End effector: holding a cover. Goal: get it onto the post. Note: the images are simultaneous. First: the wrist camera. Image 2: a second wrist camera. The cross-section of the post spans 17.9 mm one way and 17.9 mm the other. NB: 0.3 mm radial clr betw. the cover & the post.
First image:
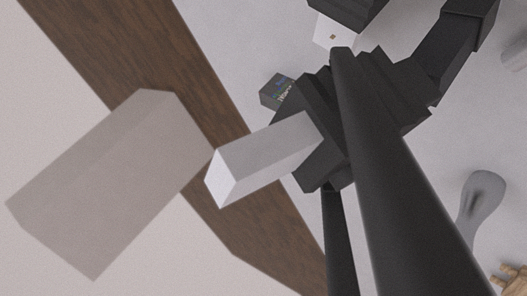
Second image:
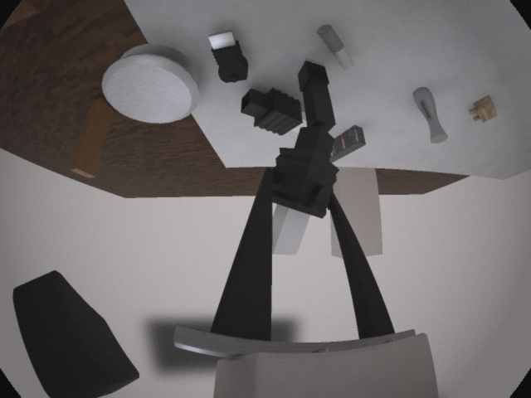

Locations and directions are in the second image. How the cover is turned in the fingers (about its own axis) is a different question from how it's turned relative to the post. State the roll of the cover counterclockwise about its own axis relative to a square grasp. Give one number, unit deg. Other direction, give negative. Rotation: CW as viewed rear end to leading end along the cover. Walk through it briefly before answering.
Across its leading end, its midline runs from (307, 133) to (329, 133)
Square in the fingers, that would run from (312, 136) to (324, 129)
So it's rolled about 30° clockwise
Final answer: -30
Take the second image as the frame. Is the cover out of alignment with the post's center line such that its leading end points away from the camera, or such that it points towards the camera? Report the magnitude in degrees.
5 degrees towards
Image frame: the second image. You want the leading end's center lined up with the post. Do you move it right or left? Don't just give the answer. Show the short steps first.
Leading end at (317, 133), post at (321, 127)
Gap along the axis ≈ 5.6 mm
Pushed straight on, it lands at (317, 127)
Its miss has a component of 4.2 px left
Scale that way ≈ 1.18 px/mm
Offset = 4.2 / 1.18 = 3.6 mm
Final answer: right
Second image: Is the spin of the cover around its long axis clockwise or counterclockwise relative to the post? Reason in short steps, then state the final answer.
Across its leading end, its midline runs from (307, 133) to (329, 133)
Matched to the post, that would run from (312, 136) to (324, 129)
So it's rolled about 30° clockwise
Final answer: clockwise
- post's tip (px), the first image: (418, 88)
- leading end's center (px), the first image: (411, 89)
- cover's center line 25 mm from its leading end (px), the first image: (373, 107)
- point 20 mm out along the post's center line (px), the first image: (399, 116)
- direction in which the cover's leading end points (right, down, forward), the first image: [0.82, -0.38, 0.44]
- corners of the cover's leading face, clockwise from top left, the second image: (299, 127), (322, 126), (335, 139), (314, 139)
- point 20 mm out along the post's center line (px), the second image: (324, 148)
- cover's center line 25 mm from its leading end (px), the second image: (309, 160)
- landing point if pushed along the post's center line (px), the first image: (417, 81)
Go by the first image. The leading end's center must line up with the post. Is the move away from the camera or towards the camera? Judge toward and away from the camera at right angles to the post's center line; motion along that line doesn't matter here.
away
